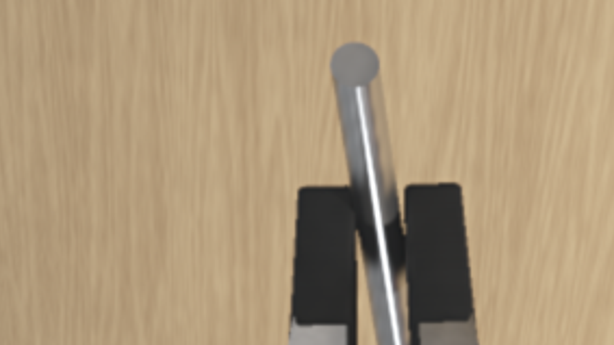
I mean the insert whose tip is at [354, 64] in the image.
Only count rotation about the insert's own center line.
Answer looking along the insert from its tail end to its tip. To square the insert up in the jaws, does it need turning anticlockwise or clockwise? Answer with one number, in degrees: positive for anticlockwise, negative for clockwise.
5.6
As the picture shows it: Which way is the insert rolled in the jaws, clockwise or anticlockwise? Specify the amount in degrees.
anticlockwise, 5.6°
